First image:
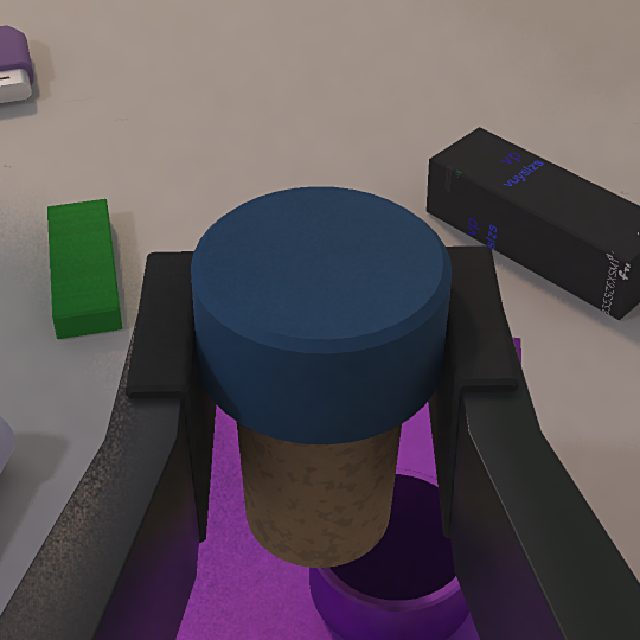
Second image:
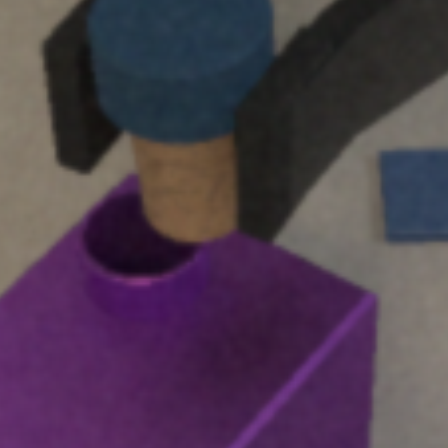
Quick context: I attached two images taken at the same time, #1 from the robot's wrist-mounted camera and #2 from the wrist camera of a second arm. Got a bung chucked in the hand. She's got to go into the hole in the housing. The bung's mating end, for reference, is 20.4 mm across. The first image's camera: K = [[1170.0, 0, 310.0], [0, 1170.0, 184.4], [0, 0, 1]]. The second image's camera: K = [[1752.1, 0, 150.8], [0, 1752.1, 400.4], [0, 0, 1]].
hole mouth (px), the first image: (394, 533)
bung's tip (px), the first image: (317, 506)
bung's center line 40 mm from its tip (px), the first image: (321, 267)
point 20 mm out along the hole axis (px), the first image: (398, 435)
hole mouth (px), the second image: (141, 232)
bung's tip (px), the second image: (198, 201)
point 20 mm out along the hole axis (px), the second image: (133, 150)
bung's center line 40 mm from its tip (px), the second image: (180, 19)
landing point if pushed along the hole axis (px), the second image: (200, 240)
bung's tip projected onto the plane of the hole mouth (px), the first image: (318, 553)
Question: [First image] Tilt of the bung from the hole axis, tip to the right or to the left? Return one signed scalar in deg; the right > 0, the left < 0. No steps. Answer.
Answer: -1
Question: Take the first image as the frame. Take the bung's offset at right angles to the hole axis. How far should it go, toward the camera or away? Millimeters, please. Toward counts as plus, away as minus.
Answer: -3.5 mm
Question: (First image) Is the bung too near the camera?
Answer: Yes
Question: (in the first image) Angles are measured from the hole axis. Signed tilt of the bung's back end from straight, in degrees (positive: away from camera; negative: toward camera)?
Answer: +2°
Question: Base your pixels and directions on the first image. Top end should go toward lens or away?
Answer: toward
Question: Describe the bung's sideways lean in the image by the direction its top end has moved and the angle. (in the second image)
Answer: Left, 2°
